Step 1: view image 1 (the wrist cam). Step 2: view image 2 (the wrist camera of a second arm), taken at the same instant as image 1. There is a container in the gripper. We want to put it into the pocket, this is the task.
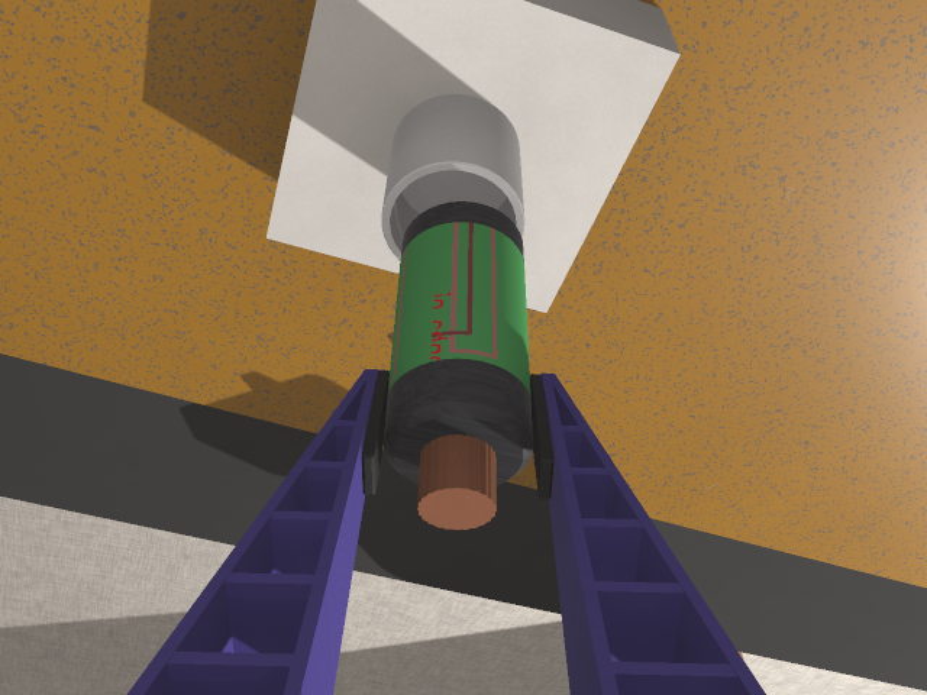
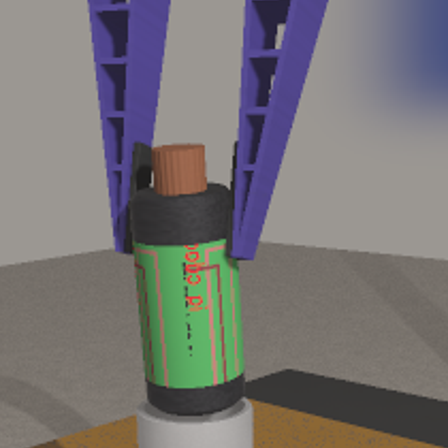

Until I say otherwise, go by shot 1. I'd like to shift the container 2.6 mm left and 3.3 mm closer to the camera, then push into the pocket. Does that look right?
Not yet. Tilt the container's tail end 5° closer to the camera, pivoting on its leading end. Then make that move, and push it straight in.
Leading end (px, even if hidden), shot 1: (462, 244)
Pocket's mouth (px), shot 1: (453, 225)
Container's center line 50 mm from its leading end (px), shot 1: (459, 402)
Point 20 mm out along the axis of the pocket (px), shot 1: (451, 275)
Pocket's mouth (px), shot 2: (194, 405)
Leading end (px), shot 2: (196, 399)
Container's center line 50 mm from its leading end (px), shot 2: (184, 237)
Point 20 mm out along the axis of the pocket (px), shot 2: (192, 342)
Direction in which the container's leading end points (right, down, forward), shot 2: [0.07, 0.95, 0.31]
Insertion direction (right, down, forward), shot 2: [0.03, 0.97, 0.23]
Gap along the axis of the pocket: 3.1 mm
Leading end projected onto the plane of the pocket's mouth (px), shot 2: (197, 409)
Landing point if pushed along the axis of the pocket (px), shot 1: (463, 237)
